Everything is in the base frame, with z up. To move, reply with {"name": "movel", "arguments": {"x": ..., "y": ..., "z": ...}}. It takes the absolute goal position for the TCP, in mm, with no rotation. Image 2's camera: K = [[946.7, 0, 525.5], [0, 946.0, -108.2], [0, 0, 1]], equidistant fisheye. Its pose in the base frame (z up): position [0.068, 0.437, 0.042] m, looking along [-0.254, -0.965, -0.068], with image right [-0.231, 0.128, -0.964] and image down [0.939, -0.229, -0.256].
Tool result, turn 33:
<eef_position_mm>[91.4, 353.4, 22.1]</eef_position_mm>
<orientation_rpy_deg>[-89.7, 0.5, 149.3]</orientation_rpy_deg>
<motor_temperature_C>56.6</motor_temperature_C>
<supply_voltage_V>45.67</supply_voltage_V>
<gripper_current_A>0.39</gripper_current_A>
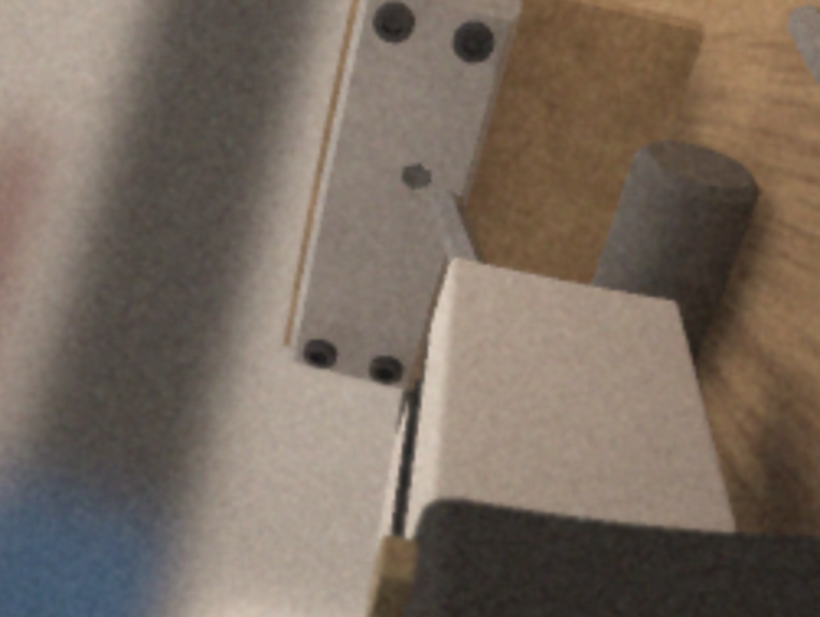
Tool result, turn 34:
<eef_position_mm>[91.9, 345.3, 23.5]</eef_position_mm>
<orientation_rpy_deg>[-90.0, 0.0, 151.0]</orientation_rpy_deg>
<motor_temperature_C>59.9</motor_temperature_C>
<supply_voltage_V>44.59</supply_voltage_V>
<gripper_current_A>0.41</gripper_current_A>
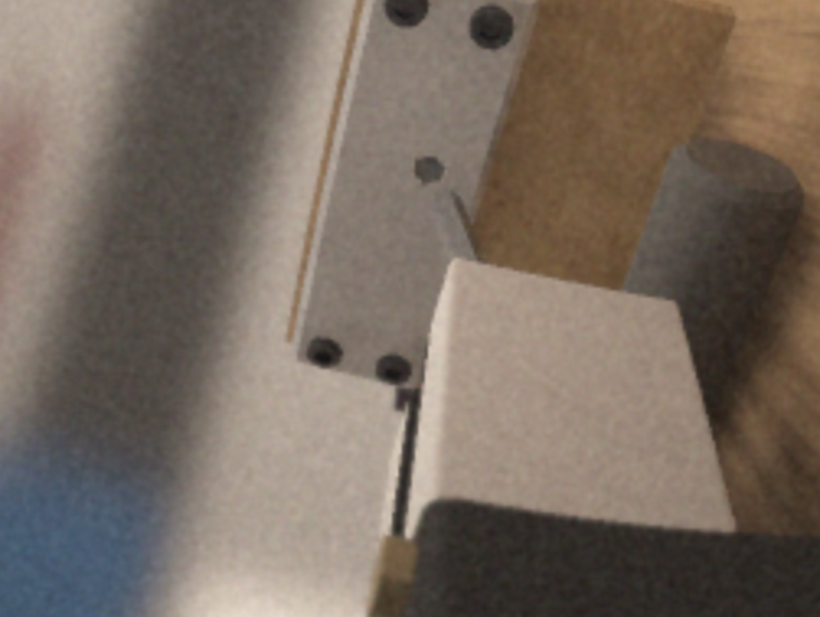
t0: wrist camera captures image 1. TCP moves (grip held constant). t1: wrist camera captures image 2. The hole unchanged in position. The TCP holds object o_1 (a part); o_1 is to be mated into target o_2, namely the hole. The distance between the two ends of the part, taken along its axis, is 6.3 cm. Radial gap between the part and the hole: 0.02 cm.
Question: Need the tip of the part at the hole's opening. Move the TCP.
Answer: {"name": "movel", "arguments": {"x": 88.6, "y": 339.9, "z": 26.3}}
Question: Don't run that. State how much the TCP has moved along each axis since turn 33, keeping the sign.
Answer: [0.5, -8.1, 1.4]
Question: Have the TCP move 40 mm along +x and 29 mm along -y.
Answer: {"name": "movel", "arguments": {"x": 131.9, "y": 316.3, "z": 23.5}}
